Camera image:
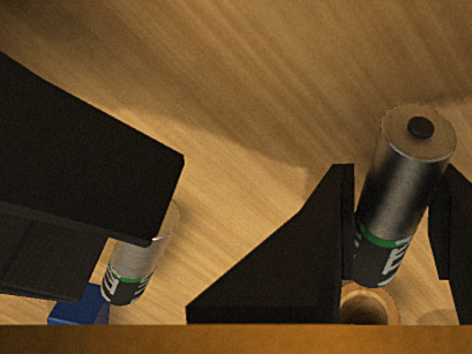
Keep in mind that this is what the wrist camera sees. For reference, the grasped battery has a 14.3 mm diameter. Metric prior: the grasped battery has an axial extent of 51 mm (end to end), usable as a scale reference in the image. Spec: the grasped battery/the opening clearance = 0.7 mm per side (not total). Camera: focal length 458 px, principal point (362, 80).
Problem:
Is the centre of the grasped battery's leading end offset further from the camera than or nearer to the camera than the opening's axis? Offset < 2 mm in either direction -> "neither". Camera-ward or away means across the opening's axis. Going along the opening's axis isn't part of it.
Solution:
neither
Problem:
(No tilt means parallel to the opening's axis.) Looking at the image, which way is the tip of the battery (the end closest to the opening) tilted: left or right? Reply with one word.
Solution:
left
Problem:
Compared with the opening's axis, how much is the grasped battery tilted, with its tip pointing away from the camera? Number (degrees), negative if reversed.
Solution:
+1
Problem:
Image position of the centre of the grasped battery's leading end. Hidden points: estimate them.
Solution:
(369, 261)
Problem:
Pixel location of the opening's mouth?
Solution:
(363, 317)
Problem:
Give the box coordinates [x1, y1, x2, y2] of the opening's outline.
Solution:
[337, 292, 388, 345]
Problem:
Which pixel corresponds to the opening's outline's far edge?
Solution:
(367, 293)
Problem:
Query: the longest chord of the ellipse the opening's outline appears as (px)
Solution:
53 px
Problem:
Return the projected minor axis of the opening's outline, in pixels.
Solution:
50 px
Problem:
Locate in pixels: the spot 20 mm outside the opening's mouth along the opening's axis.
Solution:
(368, 286)
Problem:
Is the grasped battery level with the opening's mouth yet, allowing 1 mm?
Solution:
no
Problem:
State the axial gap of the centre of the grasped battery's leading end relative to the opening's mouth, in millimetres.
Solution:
36 mm
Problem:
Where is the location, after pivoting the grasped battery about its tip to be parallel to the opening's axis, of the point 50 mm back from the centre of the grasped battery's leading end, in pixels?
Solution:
(394, 121)
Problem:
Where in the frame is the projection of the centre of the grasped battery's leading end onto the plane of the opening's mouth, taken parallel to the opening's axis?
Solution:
(359, 321)
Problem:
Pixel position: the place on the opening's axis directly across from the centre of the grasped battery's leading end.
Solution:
(374, 256)
